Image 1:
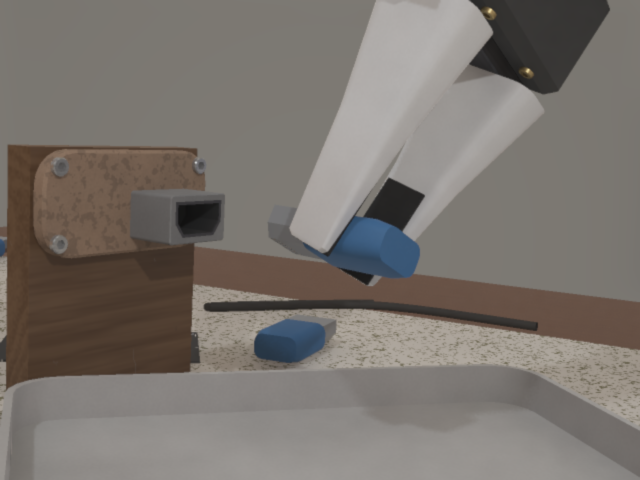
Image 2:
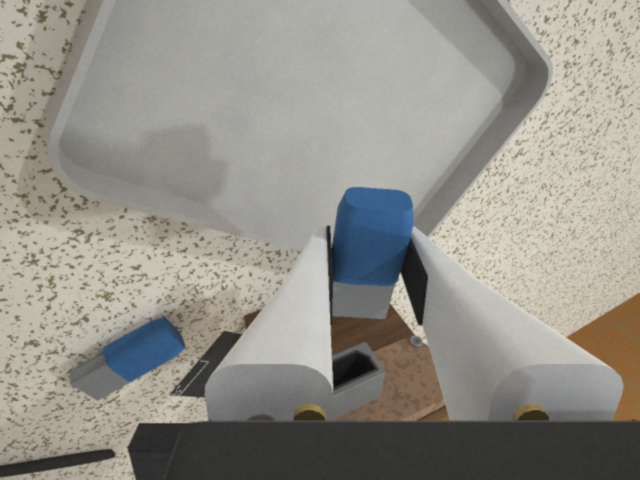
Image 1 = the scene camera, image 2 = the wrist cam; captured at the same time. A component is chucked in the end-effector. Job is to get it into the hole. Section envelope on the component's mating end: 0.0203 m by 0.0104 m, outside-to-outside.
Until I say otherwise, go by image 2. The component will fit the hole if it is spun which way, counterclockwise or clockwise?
counterclockwise
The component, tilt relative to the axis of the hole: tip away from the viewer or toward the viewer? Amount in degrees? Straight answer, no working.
4 degrees toward
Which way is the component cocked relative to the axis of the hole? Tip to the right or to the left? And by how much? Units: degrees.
3 degrees left
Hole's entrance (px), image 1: [198, 218]
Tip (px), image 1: [287, 231]
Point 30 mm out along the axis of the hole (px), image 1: [262, 227]
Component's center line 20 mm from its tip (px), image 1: [332, 239]
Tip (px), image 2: [355, 306]
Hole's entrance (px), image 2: [348, 368]
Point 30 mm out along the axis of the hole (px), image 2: [353, 325]
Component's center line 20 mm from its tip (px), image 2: [364, 266]
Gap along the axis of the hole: 41.0 mm
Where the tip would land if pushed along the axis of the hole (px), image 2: [348, 368]
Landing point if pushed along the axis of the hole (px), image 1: [198, 218]
